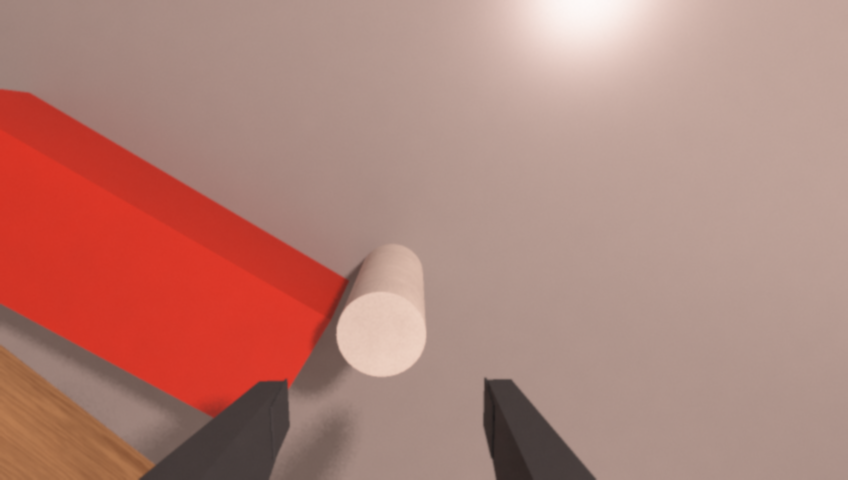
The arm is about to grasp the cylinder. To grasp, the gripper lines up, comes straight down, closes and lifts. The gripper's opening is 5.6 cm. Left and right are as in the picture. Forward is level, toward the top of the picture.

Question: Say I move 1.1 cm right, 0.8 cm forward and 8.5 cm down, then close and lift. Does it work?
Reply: No.

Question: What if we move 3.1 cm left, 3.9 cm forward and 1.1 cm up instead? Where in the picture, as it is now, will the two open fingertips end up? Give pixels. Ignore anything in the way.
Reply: (146, 281) and (369, 281)

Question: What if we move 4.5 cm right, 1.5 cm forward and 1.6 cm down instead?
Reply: (443, 332) and (621, 331)

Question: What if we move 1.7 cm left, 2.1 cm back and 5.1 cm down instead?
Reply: (278, 389) and (422, 388)

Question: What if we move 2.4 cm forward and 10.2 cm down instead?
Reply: (337, 249) and (457, 249)

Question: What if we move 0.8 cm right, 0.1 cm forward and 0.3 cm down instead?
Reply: (317, 396) and (507, 394)

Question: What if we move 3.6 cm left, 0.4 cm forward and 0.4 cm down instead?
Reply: (166, 384) and (358, 382)
